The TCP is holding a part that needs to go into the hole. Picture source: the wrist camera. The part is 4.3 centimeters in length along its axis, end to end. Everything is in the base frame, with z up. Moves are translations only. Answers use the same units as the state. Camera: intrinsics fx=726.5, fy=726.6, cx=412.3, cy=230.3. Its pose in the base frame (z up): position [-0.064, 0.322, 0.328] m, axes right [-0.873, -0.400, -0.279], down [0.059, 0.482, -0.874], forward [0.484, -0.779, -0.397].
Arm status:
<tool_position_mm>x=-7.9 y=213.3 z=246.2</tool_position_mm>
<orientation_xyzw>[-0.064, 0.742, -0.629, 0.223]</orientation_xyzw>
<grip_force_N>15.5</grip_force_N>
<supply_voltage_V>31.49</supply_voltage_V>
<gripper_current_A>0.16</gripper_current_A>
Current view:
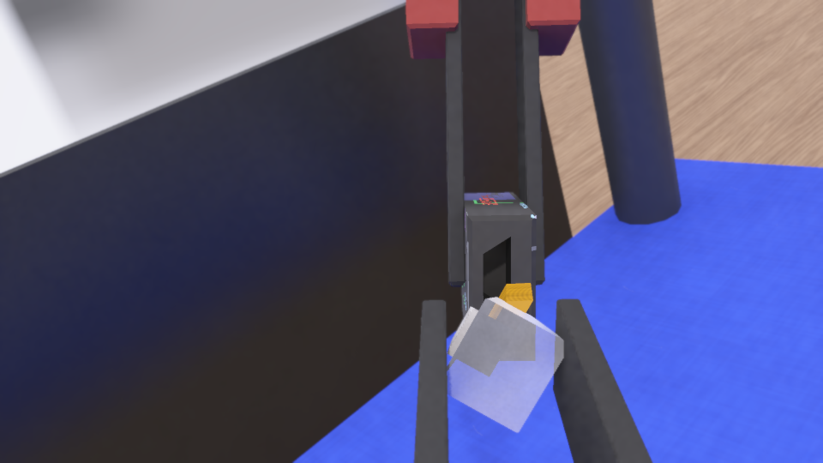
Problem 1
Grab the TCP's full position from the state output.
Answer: x=-7.9 y=213.3 z=246.2

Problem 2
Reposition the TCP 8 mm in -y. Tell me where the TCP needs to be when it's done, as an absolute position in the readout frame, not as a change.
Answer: x=-7.9 y=205.3 z=246.2
